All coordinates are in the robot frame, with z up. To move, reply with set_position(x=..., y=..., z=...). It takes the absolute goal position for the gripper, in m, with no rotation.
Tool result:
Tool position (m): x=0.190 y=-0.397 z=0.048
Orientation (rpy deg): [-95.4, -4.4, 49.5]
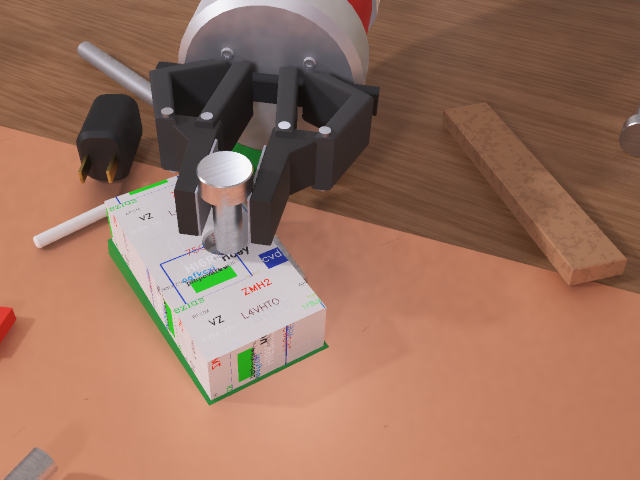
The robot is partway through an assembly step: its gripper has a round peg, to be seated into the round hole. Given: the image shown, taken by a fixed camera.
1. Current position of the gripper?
x=0.190 y=-0.397 z=0.048
